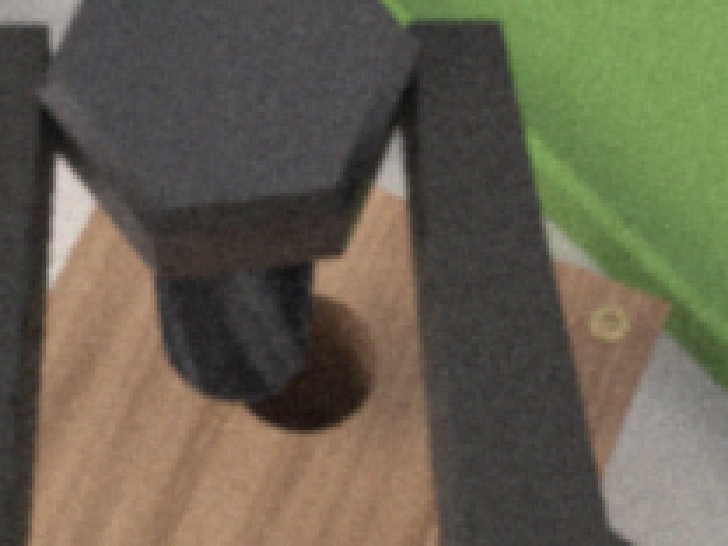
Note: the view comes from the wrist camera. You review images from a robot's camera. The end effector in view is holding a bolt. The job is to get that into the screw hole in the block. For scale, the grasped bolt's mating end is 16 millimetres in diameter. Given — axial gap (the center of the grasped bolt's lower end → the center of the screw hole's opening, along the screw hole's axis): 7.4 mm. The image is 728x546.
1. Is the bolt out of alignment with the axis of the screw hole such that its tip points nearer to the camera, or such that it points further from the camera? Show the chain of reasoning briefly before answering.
If it were straight, the bolt would be seen about 21° from end-on
It's seen about 16° from end-on
Its tail end leans 21 - 16 = 5° nearer to the camera, so its tip points further from the camera
So: further

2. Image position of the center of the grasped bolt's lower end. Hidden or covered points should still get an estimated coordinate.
(235, 335)

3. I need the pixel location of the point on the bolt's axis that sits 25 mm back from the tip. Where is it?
(233, 264)

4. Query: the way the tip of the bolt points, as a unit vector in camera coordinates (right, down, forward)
[-0.03, 0.31, 0.95]

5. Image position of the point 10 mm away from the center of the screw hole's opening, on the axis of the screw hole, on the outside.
(305, 329)

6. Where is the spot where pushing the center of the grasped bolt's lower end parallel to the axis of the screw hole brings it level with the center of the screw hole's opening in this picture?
(235, 359)

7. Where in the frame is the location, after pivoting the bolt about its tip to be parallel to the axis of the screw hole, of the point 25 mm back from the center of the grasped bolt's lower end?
(234, 242)
